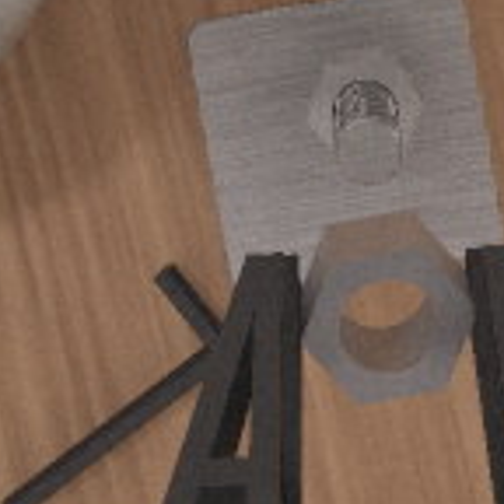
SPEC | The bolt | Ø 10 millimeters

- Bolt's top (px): (369, 152)
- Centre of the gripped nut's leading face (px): (380, 283)
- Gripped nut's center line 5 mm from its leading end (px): (385, 308)
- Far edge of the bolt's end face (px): (371, 186)
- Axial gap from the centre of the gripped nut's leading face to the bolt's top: 45.8 mm
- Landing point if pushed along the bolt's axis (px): (369, 151)
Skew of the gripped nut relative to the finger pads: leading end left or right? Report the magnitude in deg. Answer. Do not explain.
Left, 4°
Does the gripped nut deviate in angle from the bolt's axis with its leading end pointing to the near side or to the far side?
Near side
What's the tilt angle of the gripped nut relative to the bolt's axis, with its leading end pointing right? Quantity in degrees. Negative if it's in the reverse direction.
-4
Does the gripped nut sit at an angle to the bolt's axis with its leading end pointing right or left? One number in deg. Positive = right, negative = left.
-4
